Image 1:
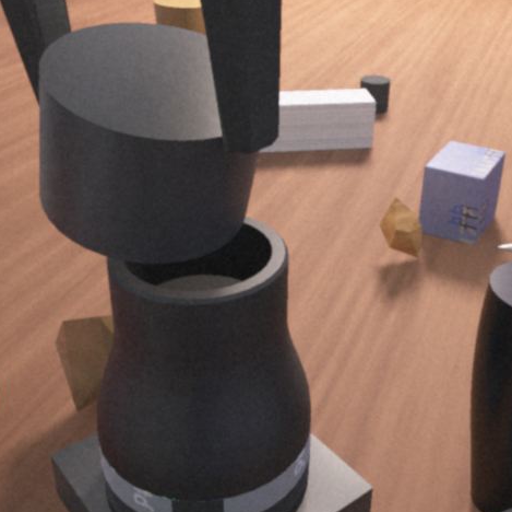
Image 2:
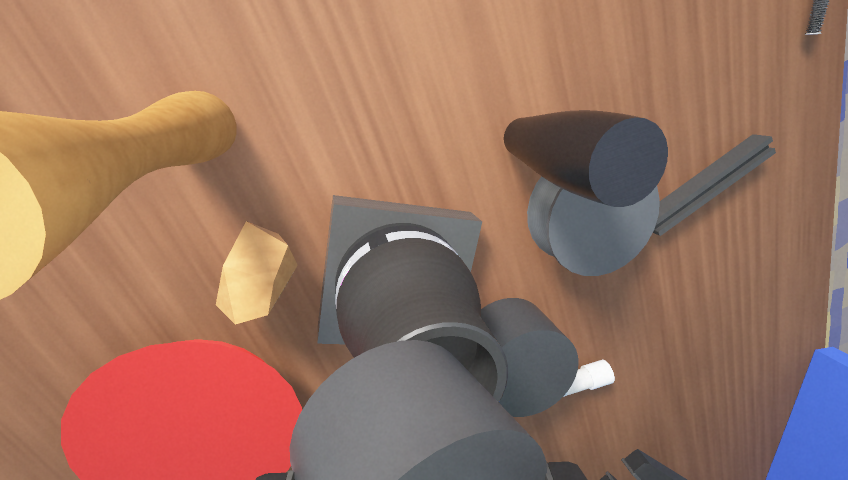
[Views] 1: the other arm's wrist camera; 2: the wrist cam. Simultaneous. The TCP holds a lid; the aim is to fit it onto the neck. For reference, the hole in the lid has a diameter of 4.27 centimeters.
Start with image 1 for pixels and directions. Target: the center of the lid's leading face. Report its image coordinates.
[146, 194]
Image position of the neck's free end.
[198, 250]
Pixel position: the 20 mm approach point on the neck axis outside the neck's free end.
[194, 168]
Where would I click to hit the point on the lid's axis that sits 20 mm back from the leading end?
[154, 121]
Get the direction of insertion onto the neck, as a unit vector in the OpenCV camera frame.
[-0.01, 0.88, 0.47]
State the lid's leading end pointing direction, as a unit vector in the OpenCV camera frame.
[-0.19, 0.76, 0.62]
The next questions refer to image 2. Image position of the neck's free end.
[440, 388]
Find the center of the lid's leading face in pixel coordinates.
[386, 423]
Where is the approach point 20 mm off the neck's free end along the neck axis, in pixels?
[463, 444]
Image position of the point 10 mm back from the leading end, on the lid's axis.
[403, 452]
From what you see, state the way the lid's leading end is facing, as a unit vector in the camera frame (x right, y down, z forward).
[-0.47, -0.32, 0.82]
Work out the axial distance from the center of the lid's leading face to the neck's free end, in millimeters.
9
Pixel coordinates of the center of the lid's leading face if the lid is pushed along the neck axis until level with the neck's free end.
[381, 399]
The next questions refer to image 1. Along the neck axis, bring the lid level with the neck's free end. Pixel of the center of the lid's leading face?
[148, 227]
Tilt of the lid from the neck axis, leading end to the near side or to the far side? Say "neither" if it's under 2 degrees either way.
far side
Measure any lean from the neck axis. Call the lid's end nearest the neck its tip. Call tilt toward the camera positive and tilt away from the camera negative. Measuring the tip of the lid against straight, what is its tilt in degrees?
-12°
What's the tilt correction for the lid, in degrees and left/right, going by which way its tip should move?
9° right
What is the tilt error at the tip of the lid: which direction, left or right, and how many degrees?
Left, 9°
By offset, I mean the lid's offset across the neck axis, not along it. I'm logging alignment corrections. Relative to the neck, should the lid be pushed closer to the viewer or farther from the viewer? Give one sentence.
It should be pushed closer to the viewer.
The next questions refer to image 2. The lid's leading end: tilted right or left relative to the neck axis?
left
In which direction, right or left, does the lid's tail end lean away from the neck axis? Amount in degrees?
15 degrees right
